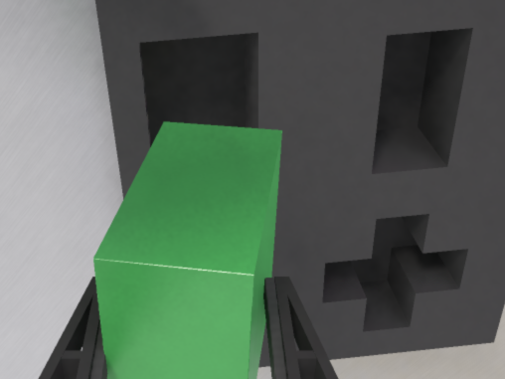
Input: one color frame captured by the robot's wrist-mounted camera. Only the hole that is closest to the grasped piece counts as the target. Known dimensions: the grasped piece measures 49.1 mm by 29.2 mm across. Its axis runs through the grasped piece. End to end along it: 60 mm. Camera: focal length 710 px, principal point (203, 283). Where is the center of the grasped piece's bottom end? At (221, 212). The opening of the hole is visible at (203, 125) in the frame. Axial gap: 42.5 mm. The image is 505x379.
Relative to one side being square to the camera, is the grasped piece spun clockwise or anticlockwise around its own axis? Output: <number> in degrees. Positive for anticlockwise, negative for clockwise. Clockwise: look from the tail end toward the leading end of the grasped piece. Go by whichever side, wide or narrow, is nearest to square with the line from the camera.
13
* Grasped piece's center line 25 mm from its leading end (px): (205, 266)
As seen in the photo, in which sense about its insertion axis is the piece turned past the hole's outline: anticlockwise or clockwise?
clockwise
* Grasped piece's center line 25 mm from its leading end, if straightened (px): (233, 268)
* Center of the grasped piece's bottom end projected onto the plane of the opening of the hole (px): (205, 138)
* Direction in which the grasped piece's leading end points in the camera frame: [0.17, -0.59, 0.79]
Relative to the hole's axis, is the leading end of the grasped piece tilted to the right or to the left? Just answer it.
Right
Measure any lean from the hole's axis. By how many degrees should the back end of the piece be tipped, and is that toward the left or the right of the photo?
15°, toward the right.
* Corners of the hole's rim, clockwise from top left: (138, 42), (258, 32), (258, 195), (156, 205)
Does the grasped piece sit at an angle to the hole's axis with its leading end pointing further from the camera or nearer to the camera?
Further
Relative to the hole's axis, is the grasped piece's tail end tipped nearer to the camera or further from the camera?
Nearer
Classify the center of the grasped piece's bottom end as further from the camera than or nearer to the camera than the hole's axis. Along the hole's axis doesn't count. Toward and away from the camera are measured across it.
Further
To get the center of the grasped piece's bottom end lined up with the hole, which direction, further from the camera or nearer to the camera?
Nearer
